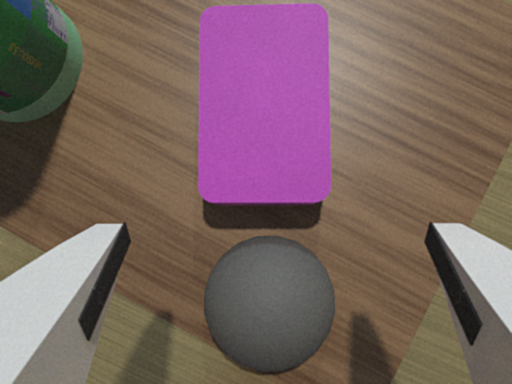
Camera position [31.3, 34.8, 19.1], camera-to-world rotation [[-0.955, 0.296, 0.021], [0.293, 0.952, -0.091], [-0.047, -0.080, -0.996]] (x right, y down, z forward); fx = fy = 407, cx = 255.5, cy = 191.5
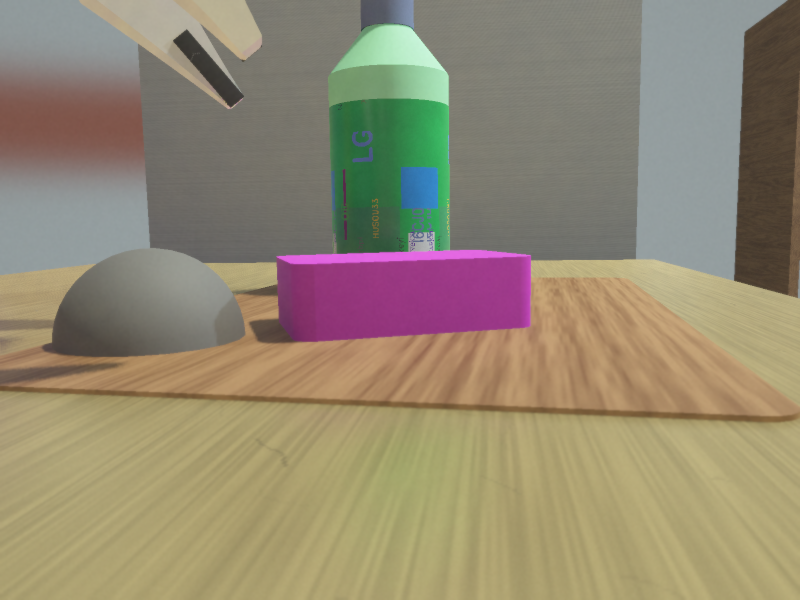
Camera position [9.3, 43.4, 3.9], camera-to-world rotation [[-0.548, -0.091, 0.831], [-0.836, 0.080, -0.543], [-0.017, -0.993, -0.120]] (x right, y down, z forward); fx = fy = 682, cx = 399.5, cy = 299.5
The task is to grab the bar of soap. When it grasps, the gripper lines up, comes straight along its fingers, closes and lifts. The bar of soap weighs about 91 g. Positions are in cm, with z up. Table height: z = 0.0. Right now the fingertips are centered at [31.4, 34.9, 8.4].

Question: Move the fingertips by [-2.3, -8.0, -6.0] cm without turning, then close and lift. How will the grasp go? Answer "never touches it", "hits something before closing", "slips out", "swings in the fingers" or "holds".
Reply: holds
